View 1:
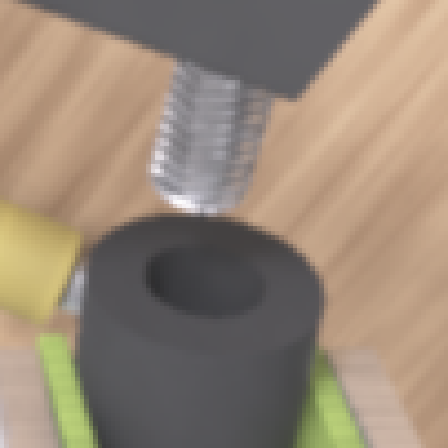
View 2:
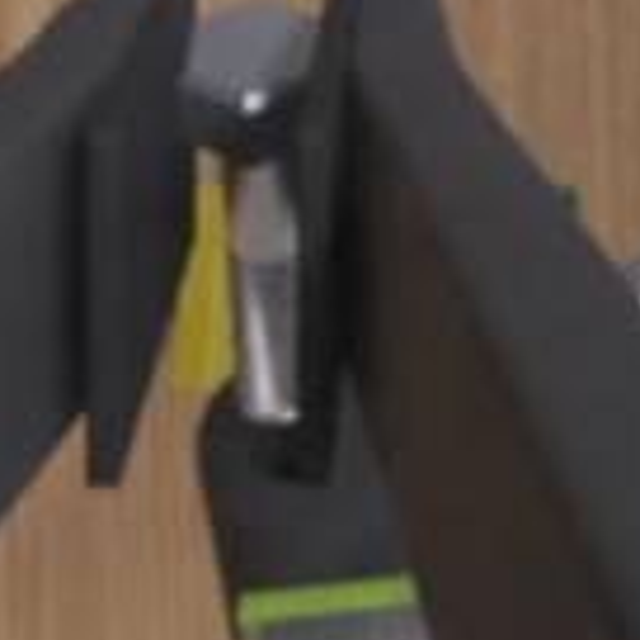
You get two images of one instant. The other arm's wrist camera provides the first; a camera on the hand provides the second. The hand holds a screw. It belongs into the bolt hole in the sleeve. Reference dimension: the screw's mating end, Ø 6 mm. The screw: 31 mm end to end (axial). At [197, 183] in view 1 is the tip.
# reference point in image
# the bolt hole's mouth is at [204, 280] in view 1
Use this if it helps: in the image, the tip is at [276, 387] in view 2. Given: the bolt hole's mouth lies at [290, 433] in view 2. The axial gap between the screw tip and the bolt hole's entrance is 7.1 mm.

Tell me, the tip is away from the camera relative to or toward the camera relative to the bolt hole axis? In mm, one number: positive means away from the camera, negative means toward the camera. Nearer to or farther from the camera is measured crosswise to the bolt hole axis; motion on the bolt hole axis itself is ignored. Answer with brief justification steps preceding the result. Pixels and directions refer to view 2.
View 2: tip at [276, 387], bolt hole at [290, 433]
View 1: tip at [197, 183], bolt hole at [204, 280]
Let g be the gap along the axis, d the offset away from view 2's camera, and s the offset to the right in view 2
s ≈ -0.4 mm
In view 2 it looks 3.1 mm out along the axis: 0.58 g + 0.81 d = 3.1
In view 1 it looks -1.3 mm across the axis (right is positive): 0.87 d + 0.49 s = -1.3
Solving: g = 7.1 mm, d = -1.3 mm
=> -1.3
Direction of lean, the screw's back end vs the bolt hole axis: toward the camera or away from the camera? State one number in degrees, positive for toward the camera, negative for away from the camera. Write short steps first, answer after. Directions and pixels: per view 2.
Tip at [276, 387]
30 mm back along its center line: [254, 58]
If it were straight, that would be at [226, 81]
The difference has a component of 17.6 px away from the camera
At about 11.48 px/mm, that's 17.6 / 11.48 = 1.5 mm
Its back end leans asin(1.5 / 30) = 3° that way, so its tip points toward the camera
=> -3
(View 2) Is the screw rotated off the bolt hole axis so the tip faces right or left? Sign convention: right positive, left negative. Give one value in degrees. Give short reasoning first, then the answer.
Tip at [276, 387]
30 mm back along its center line: [254, 58]
If it were straight, that would be at [226, 81]
The difference has a component of 32.1 px right
At about 15.47 px/mm, that's 32.1 / 15.47 = 2.1 mm
Its back end leans asin(2.1 / 30) = 4° that way, so its tip points left
=> -4
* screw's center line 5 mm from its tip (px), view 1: [215, 114]
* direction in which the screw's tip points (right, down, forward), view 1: [-0.06, 0.79, 0.61]
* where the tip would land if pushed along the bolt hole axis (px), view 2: [287, 451]
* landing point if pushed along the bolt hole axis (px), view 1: [181, 279]
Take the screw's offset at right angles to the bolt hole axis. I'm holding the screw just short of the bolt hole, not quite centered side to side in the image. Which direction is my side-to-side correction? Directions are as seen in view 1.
Rightward.
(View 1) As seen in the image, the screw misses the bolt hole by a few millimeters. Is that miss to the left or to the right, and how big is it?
To the left, 1.3 mm
